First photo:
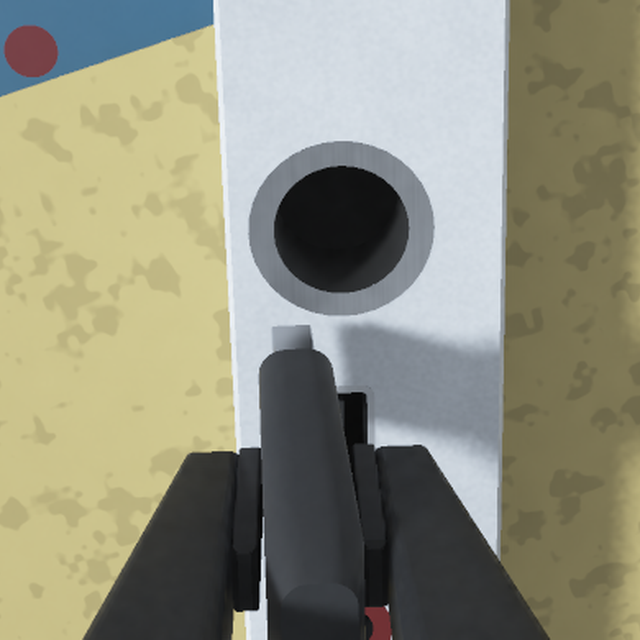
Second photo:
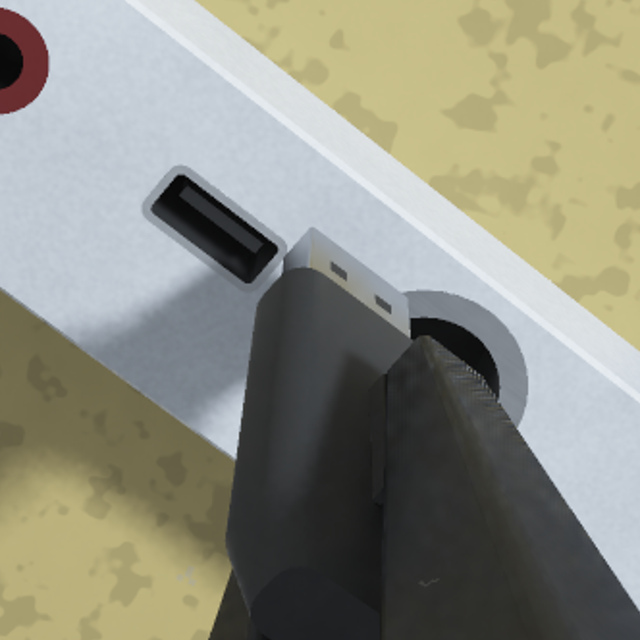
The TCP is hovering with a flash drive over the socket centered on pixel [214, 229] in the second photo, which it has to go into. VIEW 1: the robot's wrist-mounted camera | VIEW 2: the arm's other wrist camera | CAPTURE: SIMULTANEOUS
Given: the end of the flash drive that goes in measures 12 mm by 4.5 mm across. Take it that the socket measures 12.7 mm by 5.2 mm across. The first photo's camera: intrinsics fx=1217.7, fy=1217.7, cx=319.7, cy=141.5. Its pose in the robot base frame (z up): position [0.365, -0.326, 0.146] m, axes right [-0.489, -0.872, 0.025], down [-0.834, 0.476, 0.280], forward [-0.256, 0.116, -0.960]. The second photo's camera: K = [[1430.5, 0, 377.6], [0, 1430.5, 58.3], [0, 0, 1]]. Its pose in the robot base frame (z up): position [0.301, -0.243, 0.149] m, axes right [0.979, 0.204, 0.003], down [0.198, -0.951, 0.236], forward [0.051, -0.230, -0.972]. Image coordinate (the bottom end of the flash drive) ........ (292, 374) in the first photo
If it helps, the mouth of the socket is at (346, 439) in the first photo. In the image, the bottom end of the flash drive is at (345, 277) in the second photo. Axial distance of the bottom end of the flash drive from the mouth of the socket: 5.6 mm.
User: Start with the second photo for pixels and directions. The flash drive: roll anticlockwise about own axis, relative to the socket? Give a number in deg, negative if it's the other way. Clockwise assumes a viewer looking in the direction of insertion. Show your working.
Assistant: Across its tip, its midline runs from (296, 241) to (393, 313)
Matched to the socket, that would run from (296, 241) to (394, 313)
So it's rolled about 0°
So: 0
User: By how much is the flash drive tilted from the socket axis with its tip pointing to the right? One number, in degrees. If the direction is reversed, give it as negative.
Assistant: -2
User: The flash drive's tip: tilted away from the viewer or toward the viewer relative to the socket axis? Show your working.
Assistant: Tip at (345, 277)
50 mm back along its center line: (343, 633)
If it were straight, that would be at (330, 589)
The difference has a component of 42.8 px away from the viewer
At about 14.26 px/mm, that's 42.8 / 14.26 = 3.0 mm
Its rear end leans asin(3.0 / 50) = 3° that way, so its tip points toward the viewer
So: toward
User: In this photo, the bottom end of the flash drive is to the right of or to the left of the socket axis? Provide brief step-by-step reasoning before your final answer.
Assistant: Tip at (345, 277), socket at (214, 229)
Gap along the axis ≈ 5.6 mm
Pushed straight in, it lands at (346, 256)
Its miss has a component of 134.6 px to the right
Scale that way ≈ 10.09 px/mm
Offset = 134.6 / 10.09 = 13.3 mm
So: right
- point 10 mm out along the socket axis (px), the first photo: (350, 485)
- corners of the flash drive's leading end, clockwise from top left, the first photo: (271, 325), (311, 323), (313, 421), (274, 423)
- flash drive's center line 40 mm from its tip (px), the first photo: (312, 576)
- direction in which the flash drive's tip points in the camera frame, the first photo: [-0.06, -0.23, 0.97]
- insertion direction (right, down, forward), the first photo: [-0.03, -0.28, 0.96]
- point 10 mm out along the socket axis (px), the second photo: (203, 267)
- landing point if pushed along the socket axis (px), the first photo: (292, 352)
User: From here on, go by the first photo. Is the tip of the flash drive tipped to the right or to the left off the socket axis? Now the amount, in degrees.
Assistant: left, 2°
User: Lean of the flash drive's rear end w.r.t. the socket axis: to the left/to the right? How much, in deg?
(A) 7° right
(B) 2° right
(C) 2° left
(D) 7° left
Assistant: B
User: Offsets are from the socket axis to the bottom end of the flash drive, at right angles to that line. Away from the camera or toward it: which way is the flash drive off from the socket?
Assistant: toward
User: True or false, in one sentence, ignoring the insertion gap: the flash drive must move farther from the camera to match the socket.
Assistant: True, it must move farther from the camera.
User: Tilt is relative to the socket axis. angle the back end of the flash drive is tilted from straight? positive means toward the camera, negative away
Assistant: +3°
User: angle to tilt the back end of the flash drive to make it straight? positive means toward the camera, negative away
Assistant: -3°
